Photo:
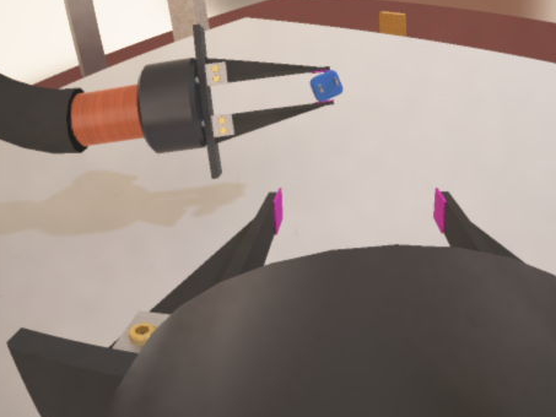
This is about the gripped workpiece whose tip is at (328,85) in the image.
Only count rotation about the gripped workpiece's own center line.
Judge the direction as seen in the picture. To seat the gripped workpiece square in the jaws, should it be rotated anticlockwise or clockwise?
clockwise
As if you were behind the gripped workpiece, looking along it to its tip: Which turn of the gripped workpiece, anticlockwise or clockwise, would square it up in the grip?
anticlockwise
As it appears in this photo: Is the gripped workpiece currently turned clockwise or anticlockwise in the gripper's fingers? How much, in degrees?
anticlockwise, 16°
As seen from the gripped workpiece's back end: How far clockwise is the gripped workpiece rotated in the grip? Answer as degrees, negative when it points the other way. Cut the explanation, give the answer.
+16
